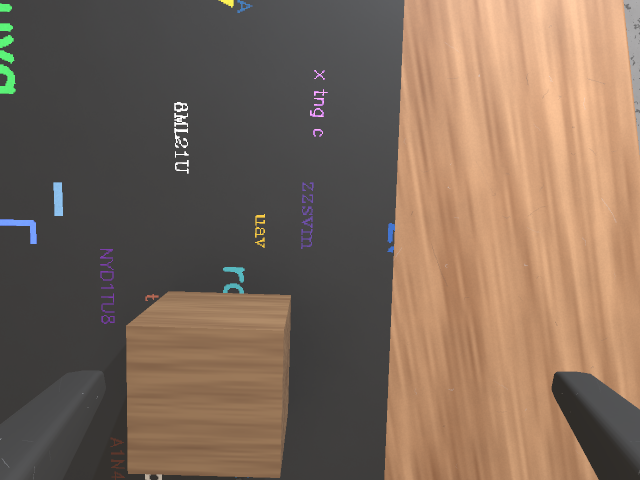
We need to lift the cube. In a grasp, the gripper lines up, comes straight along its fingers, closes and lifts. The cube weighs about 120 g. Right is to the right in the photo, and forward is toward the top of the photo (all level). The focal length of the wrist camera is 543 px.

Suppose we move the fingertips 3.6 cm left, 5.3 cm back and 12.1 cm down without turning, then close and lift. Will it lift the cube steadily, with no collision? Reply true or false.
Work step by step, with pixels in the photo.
Open fingertips: (136, 392) and (339, 392)
Their height above the table: 3.2 cm
Way in: clear.
The fingers overlap it by 2.8 cm from their tips.
Width at the pads: 5.8 cm
Once gripped, the pads press on it head-on.
Weight: about 120 g
Center of mass: (218, 374)
The pads can hold that.
Answer: true

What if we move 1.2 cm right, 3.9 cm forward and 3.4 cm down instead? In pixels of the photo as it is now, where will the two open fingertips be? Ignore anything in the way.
(200, 176) and (552, 178)
